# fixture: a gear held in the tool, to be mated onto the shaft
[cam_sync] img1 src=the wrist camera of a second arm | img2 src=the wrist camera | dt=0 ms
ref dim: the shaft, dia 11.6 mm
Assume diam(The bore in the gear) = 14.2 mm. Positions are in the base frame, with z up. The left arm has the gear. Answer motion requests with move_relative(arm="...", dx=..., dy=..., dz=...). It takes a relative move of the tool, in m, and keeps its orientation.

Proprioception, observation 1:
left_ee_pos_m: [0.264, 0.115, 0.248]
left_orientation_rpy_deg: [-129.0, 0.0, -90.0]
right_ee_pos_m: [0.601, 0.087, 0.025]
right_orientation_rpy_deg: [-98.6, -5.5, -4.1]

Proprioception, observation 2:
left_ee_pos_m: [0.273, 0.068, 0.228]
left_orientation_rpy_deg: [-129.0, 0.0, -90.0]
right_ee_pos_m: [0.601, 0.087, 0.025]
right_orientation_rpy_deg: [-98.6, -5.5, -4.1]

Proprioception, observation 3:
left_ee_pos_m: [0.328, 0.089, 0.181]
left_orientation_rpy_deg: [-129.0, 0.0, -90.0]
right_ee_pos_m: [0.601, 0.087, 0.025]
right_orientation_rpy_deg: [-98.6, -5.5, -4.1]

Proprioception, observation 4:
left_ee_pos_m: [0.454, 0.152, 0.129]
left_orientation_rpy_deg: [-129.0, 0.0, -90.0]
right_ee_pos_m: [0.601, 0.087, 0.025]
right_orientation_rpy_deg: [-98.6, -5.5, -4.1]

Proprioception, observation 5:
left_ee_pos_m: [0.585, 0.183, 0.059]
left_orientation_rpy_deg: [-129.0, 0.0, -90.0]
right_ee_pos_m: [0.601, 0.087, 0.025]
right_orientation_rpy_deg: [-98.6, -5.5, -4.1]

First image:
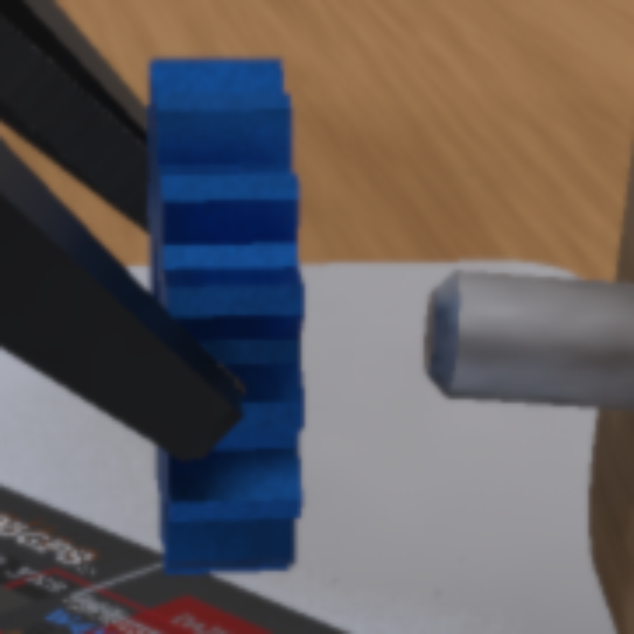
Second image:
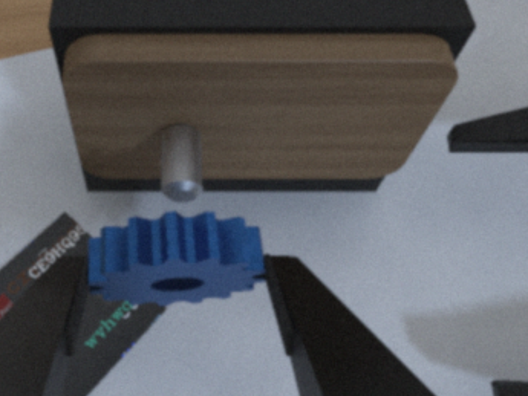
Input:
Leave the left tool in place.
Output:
move_relative(arm="left", dx=0.000, dy=0.000, dz=0.000)
